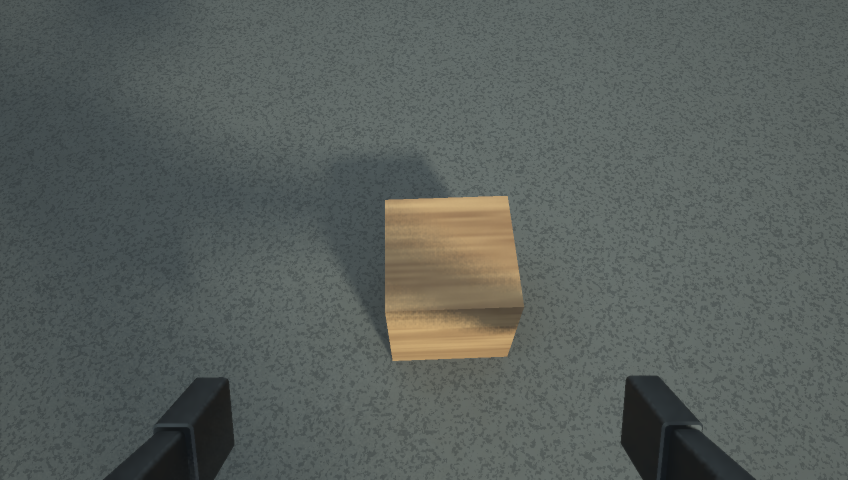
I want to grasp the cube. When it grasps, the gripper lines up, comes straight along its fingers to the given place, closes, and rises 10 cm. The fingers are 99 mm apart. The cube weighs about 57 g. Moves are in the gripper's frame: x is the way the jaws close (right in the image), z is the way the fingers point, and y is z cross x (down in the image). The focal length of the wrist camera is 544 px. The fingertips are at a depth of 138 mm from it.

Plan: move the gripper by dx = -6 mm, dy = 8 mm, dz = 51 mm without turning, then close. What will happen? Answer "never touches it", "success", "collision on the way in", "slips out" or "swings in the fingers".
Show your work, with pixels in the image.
Open fingertips: [268, 357] and [553, 356]
Their height above the table: 27 mm
Way in: clear.
Between the pads: nothing. They close 4 mm short of it.
Answer: never touches it
